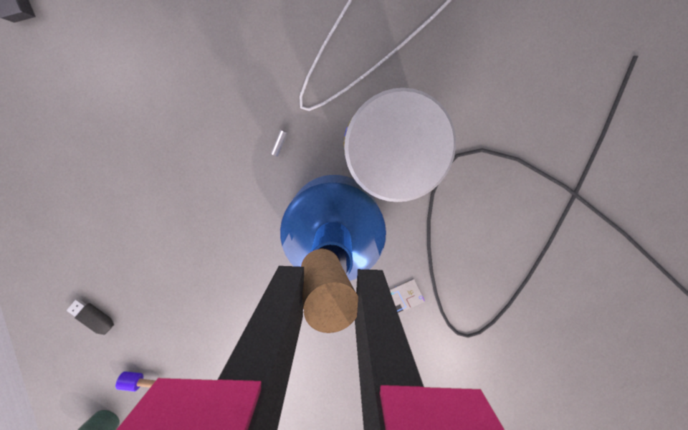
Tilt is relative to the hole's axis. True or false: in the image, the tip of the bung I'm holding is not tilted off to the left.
False
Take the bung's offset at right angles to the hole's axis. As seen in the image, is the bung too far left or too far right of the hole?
Too far left
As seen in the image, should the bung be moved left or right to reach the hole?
Right
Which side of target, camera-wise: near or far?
Near.
